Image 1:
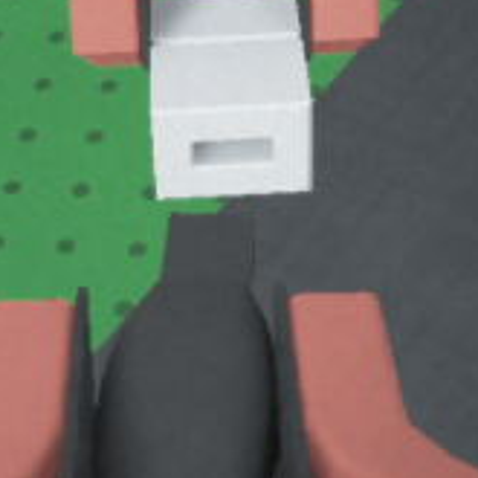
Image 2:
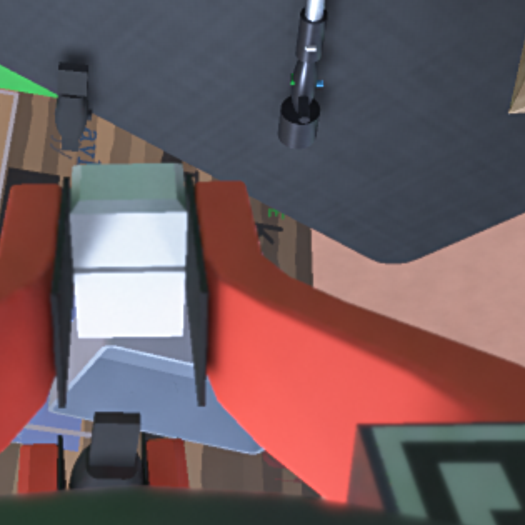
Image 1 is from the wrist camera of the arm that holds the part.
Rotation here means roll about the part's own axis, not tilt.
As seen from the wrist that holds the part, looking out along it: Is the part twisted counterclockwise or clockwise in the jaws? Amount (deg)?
0 degrees

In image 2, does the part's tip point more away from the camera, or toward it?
toward

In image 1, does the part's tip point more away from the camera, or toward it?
away

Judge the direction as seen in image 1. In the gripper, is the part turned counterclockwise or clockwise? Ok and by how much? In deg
0 degrees
